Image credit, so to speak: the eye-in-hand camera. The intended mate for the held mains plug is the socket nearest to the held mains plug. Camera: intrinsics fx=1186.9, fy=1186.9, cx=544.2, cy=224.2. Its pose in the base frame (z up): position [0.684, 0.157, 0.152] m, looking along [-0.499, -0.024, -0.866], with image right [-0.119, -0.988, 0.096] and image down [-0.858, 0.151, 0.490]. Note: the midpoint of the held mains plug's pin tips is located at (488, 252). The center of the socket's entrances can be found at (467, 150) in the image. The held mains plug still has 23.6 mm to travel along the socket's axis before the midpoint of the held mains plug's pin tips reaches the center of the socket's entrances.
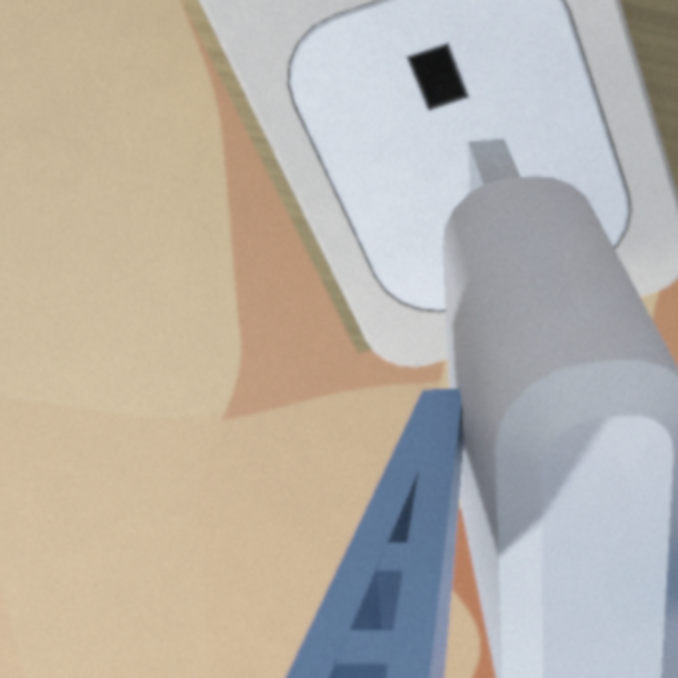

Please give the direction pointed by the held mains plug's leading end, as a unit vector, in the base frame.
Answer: [-0.03, 0.11, -0.99]

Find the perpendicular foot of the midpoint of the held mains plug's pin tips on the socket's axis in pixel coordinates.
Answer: (475, 241)

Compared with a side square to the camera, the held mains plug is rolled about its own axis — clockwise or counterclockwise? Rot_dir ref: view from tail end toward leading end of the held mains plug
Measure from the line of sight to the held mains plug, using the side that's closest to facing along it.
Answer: clockwise

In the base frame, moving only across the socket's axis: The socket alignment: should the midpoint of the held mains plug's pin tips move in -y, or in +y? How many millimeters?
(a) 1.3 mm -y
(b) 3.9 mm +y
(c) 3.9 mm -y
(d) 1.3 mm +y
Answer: d

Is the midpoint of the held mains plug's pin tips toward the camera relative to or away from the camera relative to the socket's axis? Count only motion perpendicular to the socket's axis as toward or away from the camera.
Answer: away

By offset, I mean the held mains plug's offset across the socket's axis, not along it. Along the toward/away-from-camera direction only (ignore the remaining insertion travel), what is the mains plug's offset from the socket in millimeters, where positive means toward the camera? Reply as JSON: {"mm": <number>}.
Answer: {"mm": -1.6}

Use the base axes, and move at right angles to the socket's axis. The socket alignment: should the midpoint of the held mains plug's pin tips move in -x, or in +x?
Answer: +x

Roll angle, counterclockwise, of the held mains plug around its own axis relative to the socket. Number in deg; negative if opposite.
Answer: -18

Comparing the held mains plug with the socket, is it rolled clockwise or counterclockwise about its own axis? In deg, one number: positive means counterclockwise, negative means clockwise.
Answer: -18

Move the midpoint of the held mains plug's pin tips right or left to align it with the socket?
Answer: left

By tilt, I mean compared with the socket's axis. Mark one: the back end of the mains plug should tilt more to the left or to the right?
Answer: left

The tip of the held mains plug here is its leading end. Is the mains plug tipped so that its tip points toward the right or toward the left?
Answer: Its tip points toward the left.

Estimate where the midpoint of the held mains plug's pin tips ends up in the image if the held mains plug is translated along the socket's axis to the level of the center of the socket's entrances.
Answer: (478, 160)

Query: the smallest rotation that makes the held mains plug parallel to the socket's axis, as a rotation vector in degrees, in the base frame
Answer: [-6, -2, 0]

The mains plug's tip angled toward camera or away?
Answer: away

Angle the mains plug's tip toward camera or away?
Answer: toward
